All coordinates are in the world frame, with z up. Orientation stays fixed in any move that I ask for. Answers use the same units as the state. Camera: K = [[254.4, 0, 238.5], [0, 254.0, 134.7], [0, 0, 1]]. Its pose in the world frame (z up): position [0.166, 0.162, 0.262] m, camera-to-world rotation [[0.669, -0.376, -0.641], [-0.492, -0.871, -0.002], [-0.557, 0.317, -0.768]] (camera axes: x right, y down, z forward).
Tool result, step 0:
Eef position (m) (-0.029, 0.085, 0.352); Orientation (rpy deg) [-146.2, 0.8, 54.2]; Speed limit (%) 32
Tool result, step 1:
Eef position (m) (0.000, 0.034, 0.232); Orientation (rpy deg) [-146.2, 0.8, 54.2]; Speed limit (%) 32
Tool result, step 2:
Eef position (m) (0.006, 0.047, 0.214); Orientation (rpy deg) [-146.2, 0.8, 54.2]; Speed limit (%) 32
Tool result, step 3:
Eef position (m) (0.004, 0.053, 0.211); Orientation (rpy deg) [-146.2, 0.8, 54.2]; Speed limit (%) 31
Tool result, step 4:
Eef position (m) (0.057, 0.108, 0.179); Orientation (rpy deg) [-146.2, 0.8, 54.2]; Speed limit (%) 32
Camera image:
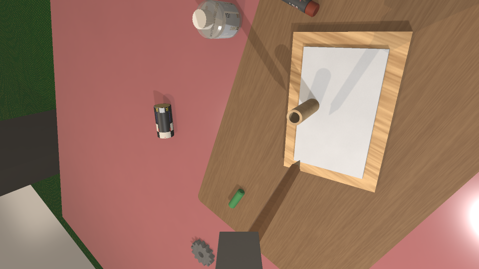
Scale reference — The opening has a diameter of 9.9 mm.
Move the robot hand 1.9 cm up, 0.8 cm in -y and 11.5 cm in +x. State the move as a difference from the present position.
(0.115, -0.008, 0.019)

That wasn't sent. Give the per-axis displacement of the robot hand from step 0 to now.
(0.086, 0.023, -0.173)

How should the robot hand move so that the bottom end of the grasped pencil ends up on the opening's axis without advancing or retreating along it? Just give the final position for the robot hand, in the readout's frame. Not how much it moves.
(0.072, 0.144, 0.179)

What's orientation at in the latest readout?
[-146.2, 0.8, 54.2]
